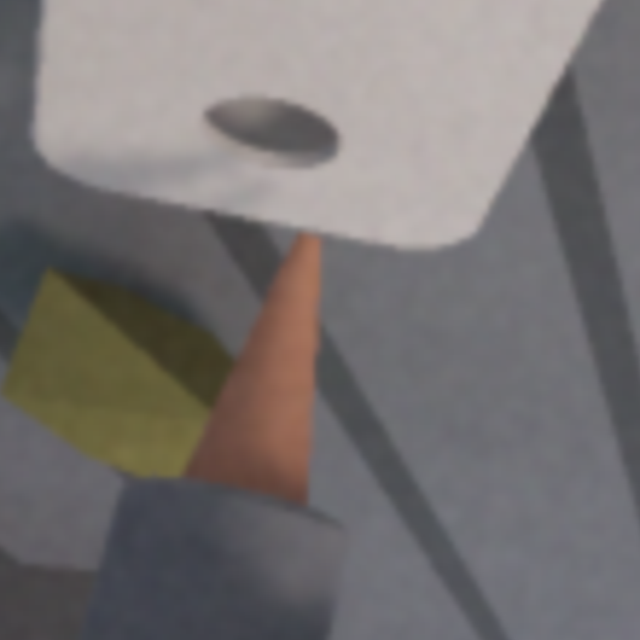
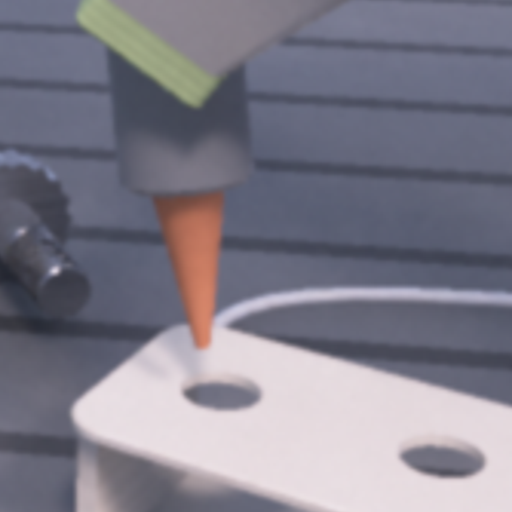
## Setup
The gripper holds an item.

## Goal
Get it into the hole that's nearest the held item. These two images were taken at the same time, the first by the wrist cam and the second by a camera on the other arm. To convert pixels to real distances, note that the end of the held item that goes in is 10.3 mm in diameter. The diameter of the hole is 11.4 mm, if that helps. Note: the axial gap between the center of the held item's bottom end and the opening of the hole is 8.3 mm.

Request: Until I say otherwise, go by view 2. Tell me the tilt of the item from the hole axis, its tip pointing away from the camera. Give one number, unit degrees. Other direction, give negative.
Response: -10
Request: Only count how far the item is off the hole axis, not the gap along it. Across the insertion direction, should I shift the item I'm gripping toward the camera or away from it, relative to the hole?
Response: I should shift it away from the camera.
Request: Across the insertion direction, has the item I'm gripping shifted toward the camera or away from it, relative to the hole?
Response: It has shifted toward the camera.
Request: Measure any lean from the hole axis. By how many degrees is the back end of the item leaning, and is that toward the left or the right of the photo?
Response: 8°, toward the left.
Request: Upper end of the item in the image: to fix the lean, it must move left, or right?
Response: right
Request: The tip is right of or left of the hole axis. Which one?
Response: Left
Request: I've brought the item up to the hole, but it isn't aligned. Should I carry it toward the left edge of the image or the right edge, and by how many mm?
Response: The right edge, 2.8 mm
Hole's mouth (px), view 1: [271, 134]
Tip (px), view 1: [309, 237]
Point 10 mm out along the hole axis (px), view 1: [257, 240]
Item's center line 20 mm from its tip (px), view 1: [250, 468]
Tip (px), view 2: [202, 347]
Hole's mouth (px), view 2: [221, 391]
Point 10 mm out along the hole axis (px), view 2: [224, 326]
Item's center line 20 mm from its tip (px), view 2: [189, 205]
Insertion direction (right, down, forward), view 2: [0.01, 0.95, 0.33]
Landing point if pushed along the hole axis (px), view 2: [200, 400]
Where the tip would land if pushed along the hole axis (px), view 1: [319, 152]
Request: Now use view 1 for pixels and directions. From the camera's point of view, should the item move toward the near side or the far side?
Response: Toward the near side.
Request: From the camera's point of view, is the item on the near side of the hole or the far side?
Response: The far side.
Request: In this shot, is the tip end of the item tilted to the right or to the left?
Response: It's tilted to the right.
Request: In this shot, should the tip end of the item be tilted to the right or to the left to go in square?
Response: It should be tilted to the left.
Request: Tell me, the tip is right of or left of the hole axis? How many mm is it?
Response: 4.0 mm right
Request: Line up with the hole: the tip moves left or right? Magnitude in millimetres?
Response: 4.0 mm left
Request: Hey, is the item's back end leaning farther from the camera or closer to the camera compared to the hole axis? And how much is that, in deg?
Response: 11° farther
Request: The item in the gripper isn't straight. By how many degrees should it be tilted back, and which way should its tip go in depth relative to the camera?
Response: 11°, tip away from the camera
